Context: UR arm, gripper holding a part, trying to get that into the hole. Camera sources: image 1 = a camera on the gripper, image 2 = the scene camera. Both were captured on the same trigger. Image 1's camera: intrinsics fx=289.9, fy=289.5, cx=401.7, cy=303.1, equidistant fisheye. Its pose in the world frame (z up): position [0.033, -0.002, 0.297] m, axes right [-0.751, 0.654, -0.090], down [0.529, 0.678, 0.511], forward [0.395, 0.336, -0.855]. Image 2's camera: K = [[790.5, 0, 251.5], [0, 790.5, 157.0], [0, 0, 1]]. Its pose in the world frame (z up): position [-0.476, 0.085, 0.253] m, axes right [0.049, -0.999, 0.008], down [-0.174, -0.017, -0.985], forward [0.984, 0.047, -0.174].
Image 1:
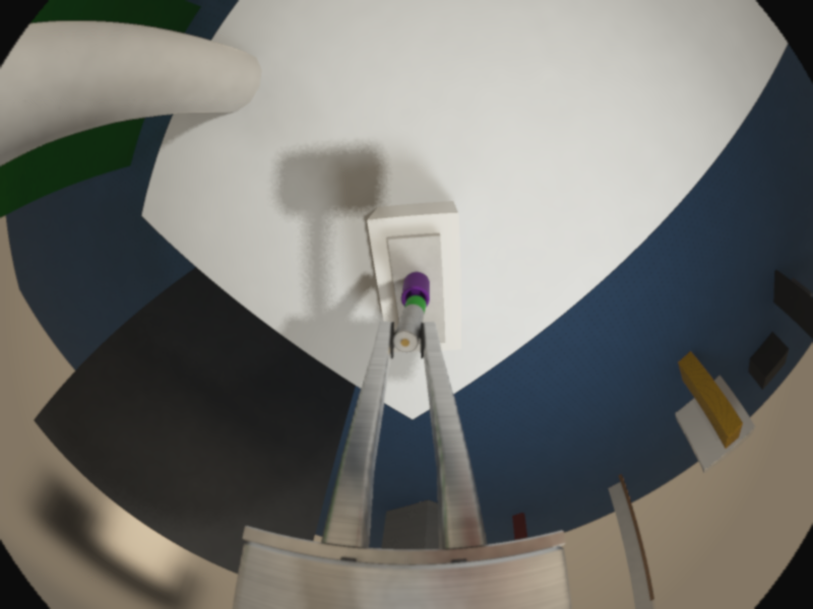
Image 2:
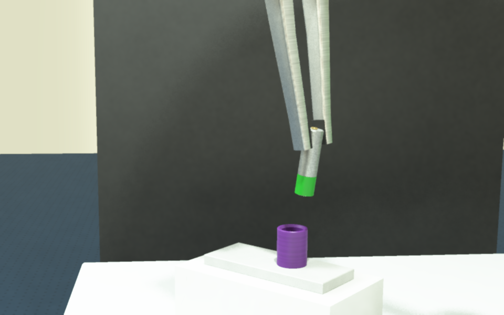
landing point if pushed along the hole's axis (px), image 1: [417, 286]
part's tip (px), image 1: [416, 304]
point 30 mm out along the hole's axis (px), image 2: [293, 190]
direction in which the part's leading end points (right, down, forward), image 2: [-0.14, 0.97, 0.20]

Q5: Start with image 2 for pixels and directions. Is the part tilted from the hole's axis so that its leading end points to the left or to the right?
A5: left

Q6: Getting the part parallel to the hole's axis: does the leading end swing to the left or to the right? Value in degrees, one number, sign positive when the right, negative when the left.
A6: +8
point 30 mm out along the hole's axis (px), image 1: [413, 320]
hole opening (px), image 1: [415, 299]

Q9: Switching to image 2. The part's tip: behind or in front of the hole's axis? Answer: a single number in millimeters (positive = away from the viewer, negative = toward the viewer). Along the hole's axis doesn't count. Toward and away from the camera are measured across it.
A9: -9.5

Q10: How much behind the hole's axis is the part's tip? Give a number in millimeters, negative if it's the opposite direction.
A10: -9.5
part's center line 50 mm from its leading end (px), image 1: [405, 342]
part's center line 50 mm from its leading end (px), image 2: [314, 129]
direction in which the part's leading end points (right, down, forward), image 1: [0.16, -0.41, 0.90]
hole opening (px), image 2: [292, 227]
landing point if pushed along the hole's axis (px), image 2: [303, 231]
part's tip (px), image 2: [304, 194]
